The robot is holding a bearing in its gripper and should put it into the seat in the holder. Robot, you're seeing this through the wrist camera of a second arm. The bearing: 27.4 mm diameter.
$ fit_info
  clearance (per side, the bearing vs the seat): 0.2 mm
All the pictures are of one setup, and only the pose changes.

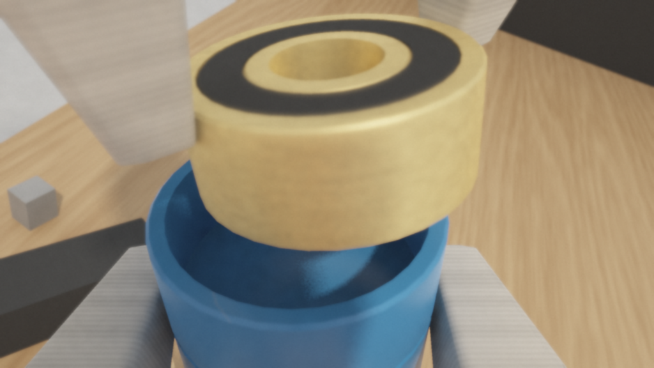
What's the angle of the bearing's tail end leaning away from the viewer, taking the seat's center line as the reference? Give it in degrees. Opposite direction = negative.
+5
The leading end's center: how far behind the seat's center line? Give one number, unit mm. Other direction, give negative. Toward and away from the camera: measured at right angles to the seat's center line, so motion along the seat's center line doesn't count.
0

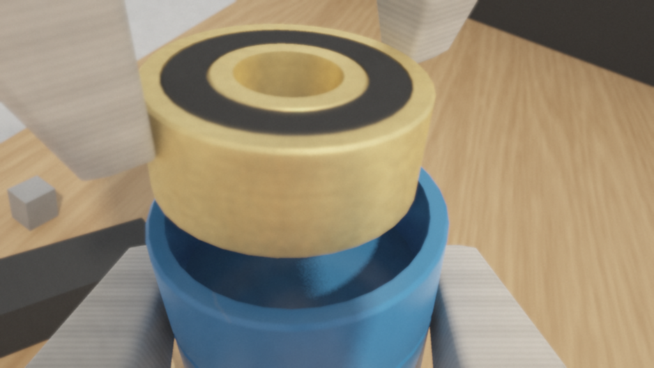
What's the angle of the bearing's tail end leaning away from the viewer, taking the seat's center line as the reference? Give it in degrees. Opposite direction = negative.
+2
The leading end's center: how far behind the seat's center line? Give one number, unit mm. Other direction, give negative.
+2
